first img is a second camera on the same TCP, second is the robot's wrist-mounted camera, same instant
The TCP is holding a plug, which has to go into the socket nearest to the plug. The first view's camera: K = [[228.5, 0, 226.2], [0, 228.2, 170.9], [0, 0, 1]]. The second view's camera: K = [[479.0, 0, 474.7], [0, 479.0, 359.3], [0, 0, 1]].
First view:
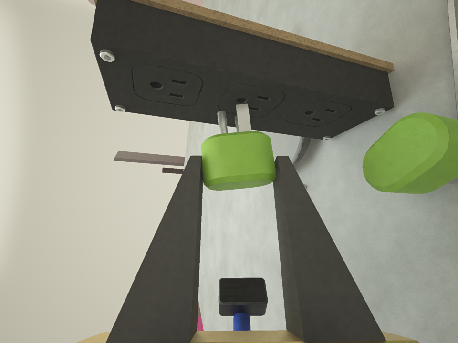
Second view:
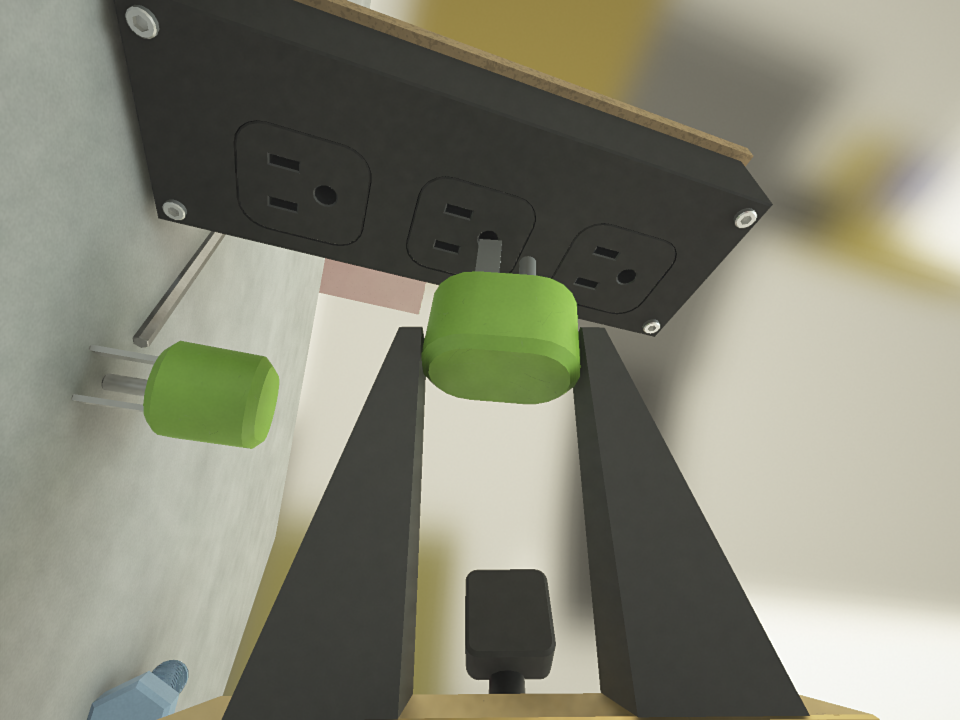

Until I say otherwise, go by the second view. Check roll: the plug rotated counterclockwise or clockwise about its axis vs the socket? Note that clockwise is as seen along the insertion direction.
counterclockwise
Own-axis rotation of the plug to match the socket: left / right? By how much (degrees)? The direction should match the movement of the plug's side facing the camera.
right, 17°
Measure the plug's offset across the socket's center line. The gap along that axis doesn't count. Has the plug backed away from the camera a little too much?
Yes
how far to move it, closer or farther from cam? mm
closer, 4.1 mm
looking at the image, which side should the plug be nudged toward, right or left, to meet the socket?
left
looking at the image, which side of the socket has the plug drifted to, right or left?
right
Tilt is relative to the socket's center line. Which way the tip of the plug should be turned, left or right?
It should be turned to the left.
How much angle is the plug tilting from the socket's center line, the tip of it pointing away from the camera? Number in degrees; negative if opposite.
-1
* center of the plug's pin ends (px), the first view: [231, 111]
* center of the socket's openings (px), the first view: [250, 102]
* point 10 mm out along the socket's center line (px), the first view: [250, 118]
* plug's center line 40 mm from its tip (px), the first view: [239, 179]
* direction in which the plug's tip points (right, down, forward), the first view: [-0.10, -0.96, 0.26]
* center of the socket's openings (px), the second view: [469, 234]
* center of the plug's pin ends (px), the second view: [507, 260]
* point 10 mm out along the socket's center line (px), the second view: [469, 255]
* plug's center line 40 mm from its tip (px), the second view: [499, 368]
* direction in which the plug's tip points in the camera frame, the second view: [0.09, -0.78, 0.63]
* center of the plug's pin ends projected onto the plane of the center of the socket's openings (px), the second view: [506, 244]
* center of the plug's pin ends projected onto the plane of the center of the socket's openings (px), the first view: [231, 99]
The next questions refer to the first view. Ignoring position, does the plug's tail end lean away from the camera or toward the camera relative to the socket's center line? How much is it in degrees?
toward, 1°
